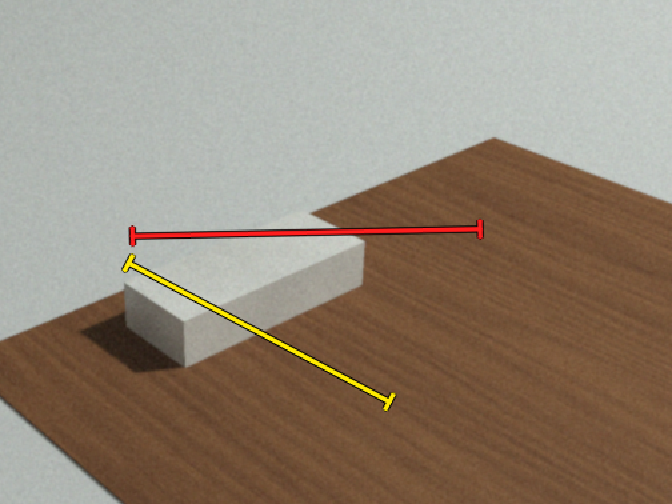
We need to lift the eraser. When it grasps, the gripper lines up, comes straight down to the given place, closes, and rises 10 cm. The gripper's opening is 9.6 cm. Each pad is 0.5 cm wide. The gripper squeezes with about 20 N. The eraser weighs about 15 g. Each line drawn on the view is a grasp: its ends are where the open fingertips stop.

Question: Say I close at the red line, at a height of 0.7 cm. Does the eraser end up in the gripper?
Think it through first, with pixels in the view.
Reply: Open fingertips: (132, 236) and (480, 229)
Way in: clear.
The fingers overlap it by 0.6 cm from their tips.
They meet a corner or a slope.
That's too steep for friction to hold.
Answer: No.
